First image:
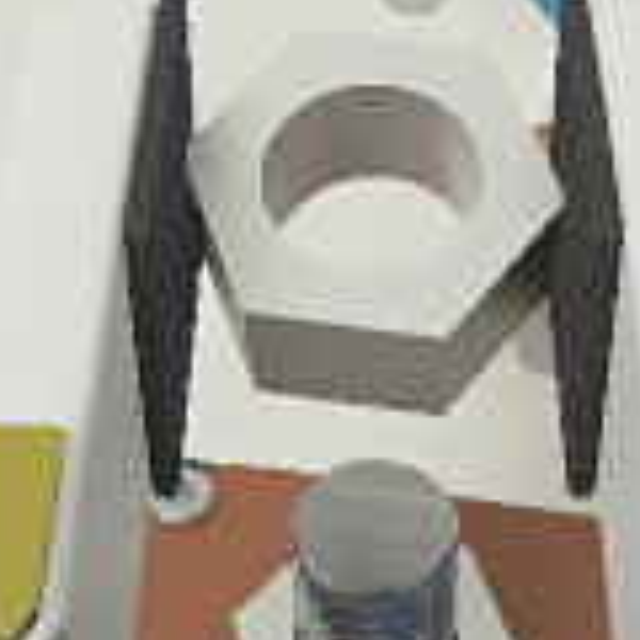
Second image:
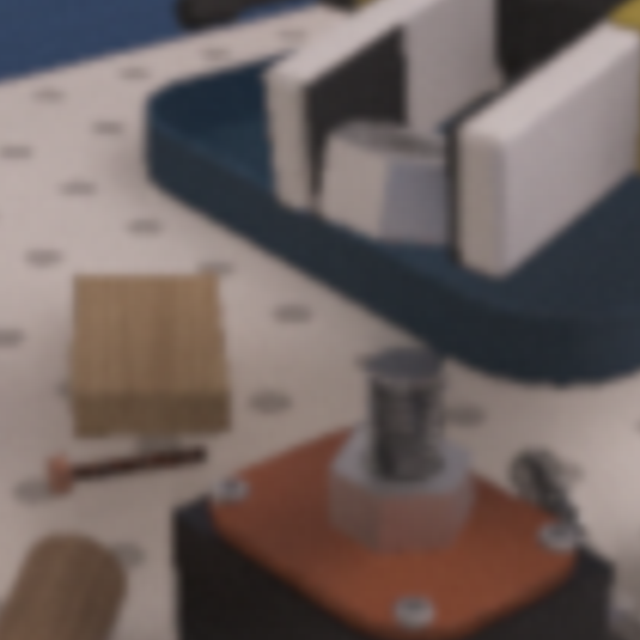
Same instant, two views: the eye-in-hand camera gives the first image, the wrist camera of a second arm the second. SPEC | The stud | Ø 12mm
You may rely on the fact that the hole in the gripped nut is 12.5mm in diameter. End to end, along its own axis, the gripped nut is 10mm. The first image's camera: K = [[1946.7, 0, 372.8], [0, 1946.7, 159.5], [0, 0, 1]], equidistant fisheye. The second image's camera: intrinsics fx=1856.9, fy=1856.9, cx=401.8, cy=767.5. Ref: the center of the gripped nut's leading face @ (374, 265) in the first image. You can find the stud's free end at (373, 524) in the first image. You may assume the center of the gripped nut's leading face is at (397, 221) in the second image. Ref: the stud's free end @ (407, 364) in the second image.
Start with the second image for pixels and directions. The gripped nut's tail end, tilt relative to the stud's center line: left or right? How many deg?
7° right

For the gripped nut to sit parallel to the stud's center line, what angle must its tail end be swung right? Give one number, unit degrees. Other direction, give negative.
-7

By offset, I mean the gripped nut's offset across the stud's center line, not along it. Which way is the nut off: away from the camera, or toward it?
toward

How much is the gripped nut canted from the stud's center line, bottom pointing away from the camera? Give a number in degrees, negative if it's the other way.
-9

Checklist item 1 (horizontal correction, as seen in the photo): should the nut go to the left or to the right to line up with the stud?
Right
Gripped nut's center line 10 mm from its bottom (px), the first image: (371, 177)
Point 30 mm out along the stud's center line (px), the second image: (416, 162)
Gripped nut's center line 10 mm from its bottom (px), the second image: (409, 146)
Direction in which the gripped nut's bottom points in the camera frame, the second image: [-0.16, 0.85, 0.51]
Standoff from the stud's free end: 23 mm
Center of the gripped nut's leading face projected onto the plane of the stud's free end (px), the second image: (391, 373)
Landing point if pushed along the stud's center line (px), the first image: (376, 480)
